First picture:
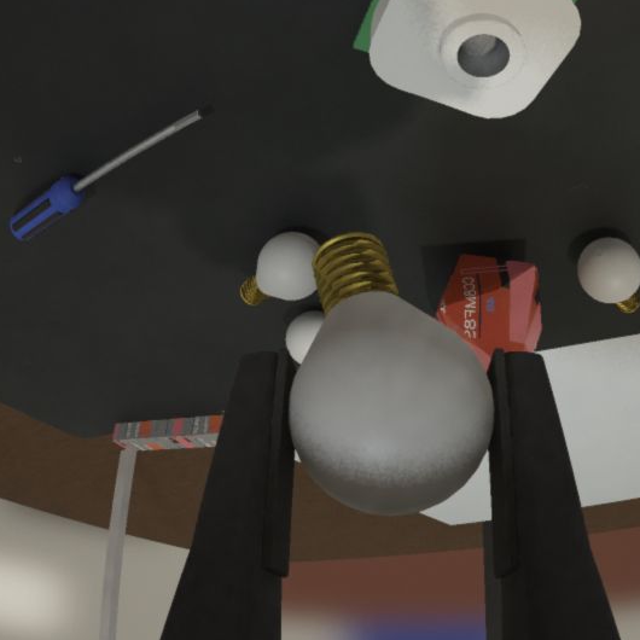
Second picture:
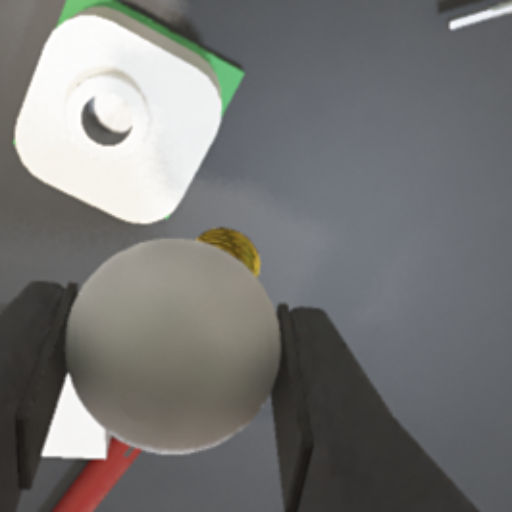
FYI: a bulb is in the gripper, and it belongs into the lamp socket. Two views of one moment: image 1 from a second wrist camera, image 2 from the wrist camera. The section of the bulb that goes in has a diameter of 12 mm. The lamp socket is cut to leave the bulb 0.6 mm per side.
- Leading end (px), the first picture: (347, 255)
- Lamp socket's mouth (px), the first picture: (483, 56)
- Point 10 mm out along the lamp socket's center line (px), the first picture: (488, 76)
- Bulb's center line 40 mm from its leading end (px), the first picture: (415, 498)
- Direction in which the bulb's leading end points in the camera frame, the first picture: [-0.25, -0.89, 0.38]
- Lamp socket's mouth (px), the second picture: (106, 120)
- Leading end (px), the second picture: (224, 260)
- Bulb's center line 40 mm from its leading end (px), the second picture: (140, 399)
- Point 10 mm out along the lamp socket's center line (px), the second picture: (100, 131)
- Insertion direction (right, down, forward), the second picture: [0.04, -0.52, 0.85]
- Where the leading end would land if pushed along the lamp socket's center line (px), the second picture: (221, 138)
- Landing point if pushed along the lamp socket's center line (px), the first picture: (365, 48)
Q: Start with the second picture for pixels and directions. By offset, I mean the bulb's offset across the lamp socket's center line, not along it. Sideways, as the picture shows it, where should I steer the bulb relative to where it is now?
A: Further left
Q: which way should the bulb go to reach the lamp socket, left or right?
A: left
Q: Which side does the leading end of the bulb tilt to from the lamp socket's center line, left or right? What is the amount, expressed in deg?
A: Right, 15°
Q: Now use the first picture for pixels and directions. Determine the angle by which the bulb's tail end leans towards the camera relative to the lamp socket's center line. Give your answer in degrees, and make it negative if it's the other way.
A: -2
